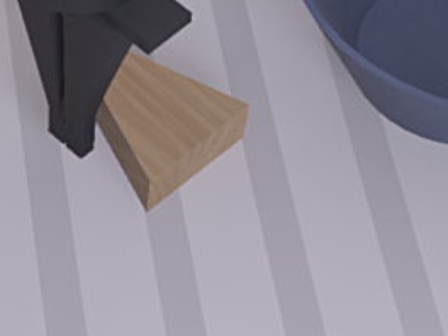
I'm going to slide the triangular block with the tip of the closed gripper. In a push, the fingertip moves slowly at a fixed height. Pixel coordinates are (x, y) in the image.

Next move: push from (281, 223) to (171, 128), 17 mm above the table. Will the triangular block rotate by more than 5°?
No
